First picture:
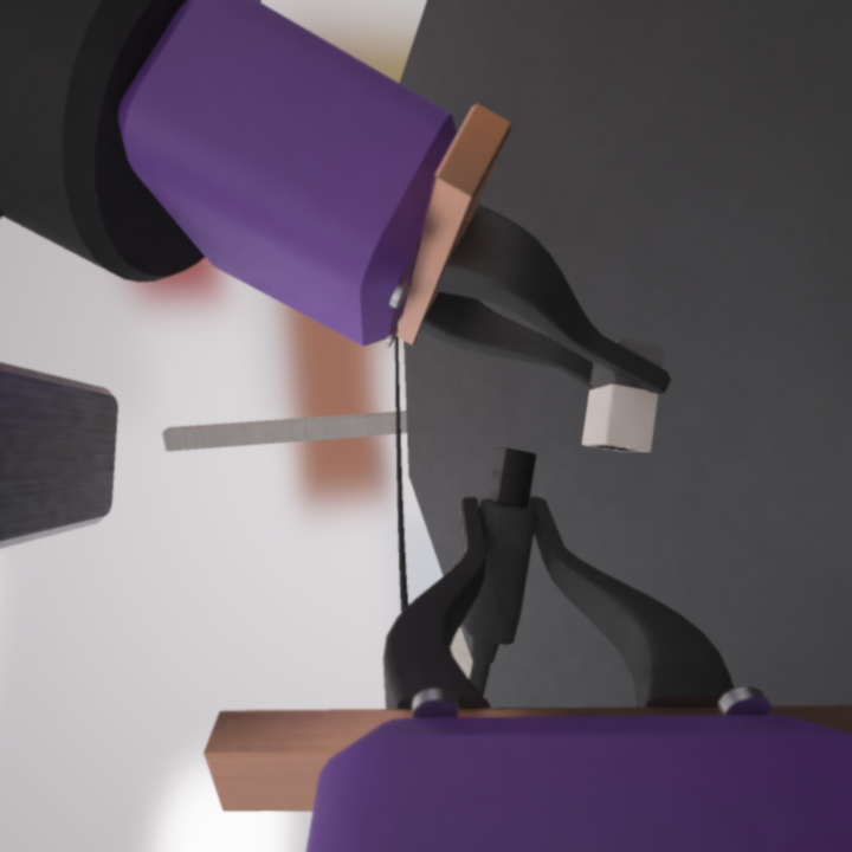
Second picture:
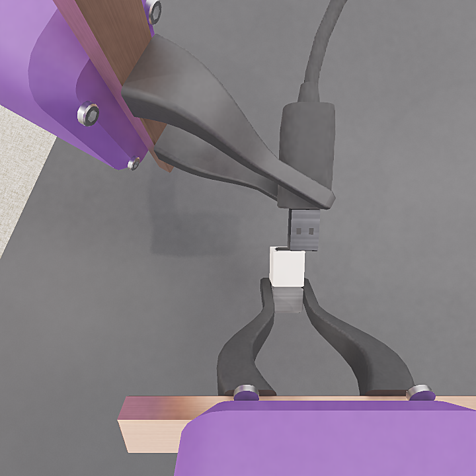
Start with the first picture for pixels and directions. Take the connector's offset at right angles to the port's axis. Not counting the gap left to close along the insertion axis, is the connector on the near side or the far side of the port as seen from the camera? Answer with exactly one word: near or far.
near

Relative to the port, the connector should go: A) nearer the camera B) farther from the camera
B

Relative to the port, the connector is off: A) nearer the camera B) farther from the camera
A

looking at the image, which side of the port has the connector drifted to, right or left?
left

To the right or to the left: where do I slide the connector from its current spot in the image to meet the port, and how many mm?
To the right, 20.7 mm

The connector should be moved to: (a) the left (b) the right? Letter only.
b
